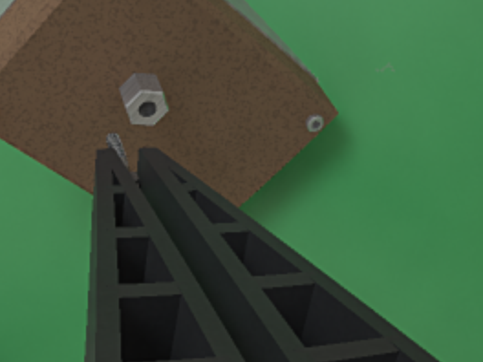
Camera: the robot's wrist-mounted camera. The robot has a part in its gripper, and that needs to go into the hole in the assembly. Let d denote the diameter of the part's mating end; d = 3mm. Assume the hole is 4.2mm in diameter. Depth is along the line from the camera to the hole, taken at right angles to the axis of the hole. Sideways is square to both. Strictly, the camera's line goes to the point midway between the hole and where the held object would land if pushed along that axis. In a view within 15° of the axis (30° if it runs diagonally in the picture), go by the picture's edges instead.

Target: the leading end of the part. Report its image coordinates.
[112, 138]
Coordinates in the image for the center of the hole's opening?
[147, 109]
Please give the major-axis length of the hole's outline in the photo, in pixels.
19 px
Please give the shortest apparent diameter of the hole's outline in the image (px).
15 px
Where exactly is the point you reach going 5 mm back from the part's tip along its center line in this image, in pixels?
[117, 152]
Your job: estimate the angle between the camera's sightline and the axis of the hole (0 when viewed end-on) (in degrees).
36°
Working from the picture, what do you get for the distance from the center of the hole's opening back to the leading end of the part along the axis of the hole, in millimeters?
8.0 mm
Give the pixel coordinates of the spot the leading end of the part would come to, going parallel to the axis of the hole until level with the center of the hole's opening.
[106, 117]
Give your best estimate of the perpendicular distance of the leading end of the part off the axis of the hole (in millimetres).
9.2 mm
